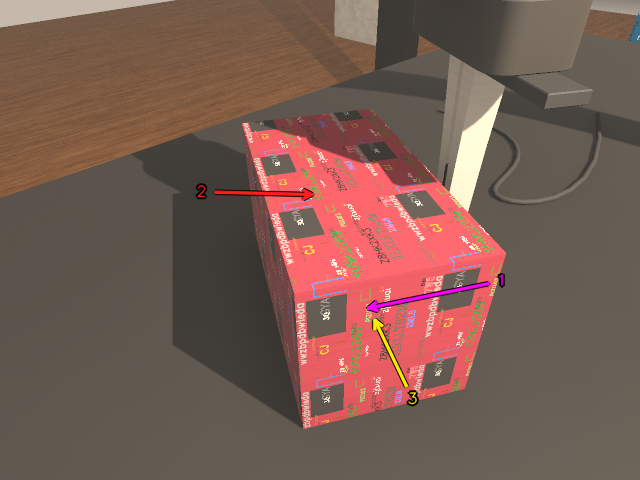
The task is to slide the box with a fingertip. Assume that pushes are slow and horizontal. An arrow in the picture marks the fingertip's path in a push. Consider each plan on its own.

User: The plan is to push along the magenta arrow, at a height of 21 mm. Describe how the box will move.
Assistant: It slides, and turns clockwise by about 20° (seen from above).

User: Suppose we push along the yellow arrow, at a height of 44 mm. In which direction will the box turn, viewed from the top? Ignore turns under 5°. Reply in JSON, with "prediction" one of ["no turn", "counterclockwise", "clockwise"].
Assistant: {"prediction": "no turn"}
